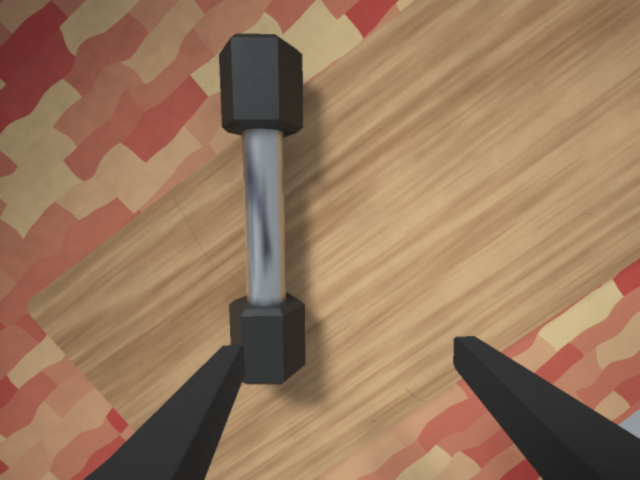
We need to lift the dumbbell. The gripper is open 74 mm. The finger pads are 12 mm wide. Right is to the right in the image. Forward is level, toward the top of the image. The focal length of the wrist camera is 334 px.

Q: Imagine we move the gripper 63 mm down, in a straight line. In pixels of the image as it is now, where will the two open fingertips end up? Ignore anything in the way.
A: (268, 302) and (405, 297)

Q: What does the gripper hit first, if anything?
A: Nothing
